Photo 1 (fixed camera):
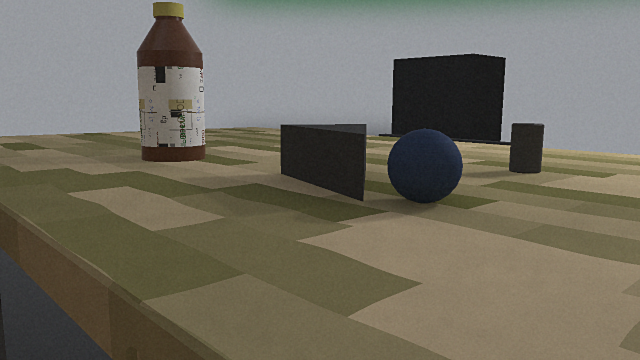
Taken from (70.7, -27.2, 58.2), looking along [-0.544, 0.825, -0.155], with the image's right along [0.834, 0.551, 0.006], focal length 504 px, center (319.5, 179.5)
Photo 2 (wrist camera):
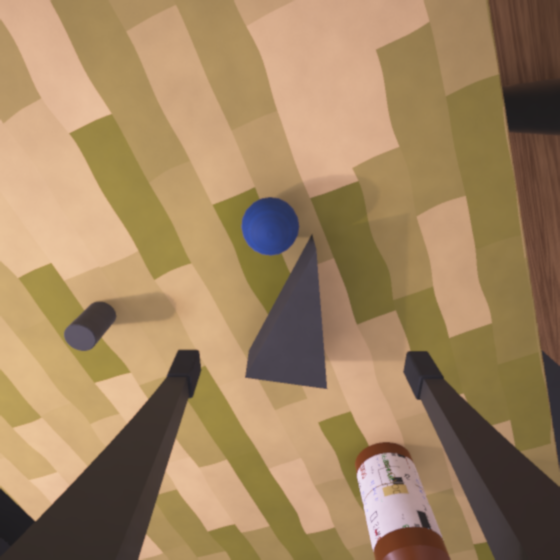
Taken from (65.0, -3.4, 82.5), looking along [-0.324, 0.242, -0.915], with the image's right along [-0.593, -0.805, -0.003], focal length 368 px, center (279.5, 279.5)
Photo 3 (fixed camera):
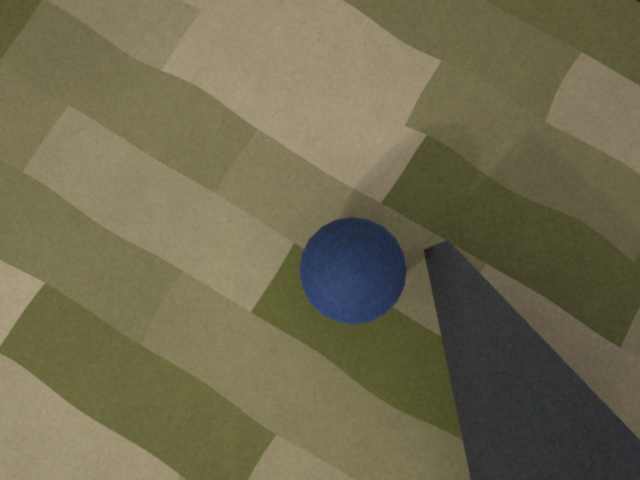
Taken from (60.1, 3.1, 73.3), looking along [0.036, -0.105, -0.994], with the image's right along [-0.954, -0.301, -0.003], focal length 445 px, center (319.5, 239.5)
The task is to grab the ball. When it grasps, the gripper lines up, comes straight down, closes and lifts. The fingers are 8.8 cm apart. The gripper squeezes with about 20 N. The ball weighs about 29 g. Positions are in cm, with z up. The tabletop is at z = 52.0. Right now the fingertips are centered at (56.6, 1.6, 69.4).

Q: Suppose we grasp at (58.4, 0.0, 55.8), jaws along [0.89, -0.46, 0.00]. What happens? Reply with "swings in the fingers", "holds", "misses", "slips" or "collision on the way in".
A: collision on the way in
